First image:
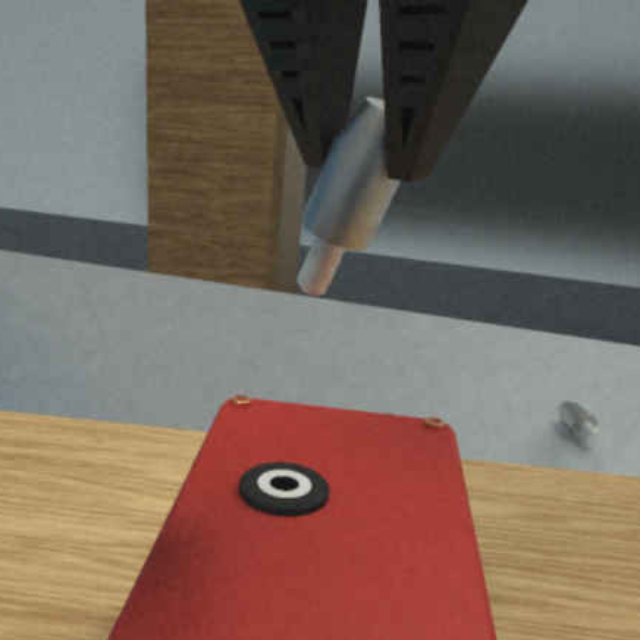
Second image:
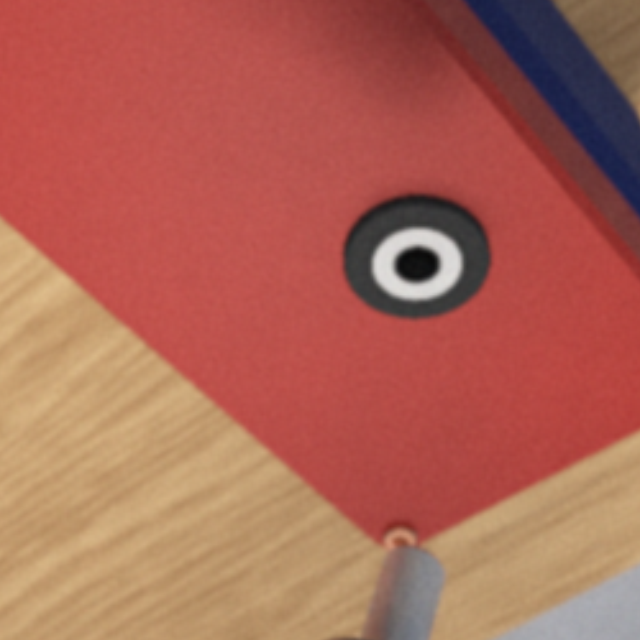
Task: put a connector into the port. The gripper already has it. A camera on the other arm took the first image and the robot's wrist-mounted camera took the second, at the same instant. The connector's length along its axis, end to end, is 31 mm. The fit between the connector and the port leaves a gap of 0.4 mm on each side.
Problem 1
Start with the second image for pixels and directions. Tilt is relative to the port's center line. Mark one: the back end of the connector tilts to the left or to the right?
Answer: left
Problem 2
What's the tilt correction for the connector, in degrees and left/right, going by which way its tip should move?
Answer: 19° left
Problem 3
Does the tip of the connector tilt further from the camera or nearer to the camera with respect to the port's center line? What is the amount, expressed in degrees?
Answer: nearer, 4 deg
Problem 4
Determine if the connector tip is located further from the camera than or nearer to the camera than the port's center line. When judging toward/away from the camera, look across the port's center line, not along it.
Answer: nearer
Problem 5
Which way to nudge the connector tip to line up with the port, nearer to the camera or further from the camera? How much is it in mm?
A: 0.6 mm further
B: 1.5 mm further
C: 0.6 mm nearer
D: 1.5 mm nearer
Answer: B
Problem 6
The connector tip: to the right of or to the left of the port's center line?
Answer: left
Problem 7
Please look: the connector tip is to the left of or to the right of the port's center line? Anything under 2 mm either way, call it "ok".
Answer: left
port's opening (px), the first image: [284, 483]
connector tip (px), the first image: [309, 289]
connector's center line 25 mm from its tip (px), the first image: [372, 149]
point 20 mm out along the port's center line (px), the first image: [292, 394]
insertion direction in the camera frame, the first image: [-0.03, 0.88, 0.47]
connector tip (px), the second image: [417, 558]
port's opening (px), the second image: [417, 264]
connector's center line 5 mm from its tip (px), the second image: [402, 612]
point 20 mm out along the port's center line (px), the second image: [430, 384]
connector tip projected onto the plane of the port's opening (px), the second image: [394, 256]
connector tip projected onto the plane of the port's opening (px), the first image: [290, 491]
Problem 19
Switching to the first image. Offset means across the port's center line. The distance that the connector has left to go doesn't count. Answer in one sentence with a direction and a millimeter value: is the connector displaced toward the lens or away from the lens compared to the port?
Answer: It is displaced 2.9 mm toward the lens.
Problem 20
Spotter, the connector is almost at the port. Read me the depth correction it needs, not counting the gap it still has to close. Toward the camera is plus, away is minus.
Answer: -2.9 mm
